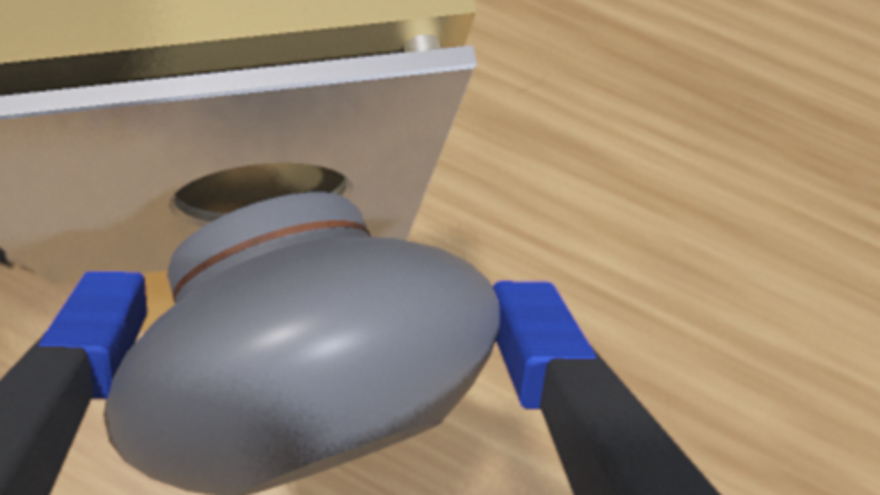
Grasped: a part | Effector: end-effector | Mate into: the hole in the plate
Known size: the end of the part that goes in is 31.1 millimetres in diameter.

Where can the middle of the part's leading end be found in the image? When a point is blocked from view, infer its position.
[263, 240]

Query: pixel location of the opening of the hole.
[262, 200]

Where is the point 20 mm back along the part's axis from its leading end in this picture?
[305, 362]

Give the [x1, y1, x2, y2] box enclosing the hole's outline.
[174, 165, 347, 228]

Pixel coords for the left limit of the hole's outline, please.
[175, 209]

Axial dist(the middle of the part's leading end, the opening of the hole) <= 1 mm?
No

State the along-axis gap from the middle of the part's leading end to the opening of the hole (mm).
13.6

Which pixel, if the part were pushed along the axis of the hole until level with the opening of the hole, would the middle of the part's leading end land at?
[255, 159]

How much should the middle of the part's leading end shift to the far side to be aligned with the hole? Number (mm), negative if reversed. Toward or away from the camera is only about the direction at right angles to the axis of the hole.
18.8

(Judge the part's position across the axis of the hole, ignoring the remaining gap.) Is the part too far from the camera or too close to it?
Too close to the camera, by 18.8 mm.

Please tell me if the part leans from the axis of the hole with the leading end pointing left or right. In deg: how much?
12° left

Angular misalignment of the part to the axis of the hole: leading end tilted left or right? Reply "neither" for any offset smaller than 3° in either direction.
Left

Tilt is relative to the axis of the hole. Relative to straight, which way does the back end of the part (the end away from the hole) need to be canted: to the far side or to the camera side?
Far side

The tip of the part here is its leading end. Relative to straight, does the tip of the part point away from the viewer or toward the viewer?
away
